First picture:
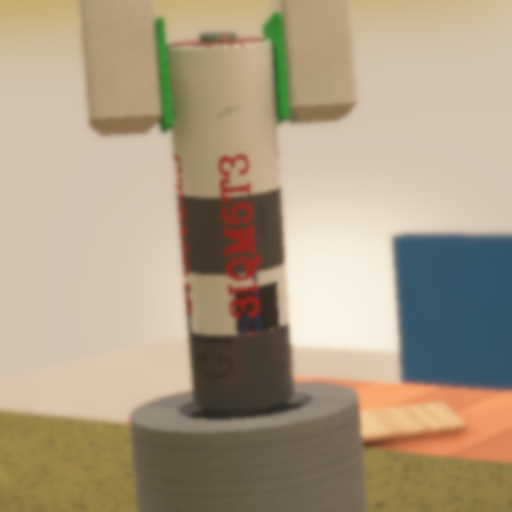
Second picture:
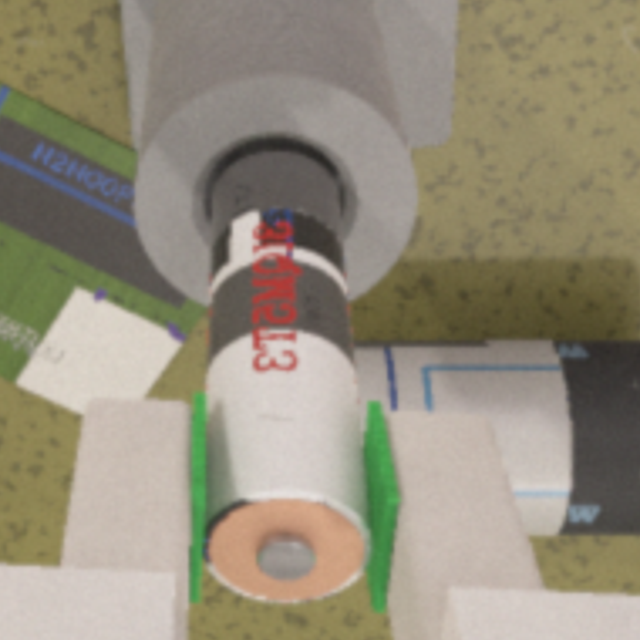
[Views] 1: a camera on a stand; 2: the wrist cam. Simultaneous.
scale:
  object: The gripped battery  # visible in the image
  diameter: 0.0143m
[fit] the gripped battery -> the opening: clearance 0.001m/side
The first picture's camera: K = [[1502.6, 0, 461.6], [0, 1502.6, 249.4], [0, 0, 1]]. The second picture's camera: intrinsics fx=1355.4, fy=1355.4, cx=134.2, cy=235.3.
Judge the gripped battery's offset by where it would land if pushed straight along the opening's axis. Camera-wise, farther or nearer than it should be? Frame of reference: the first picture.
Farther
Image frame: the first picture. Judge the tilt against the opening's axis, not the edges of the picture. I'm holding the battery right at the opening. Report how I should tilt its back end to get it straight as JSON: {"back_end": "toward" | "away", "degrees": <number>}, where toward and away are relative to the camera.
{"back_end": "away", "degrees": 5.6}
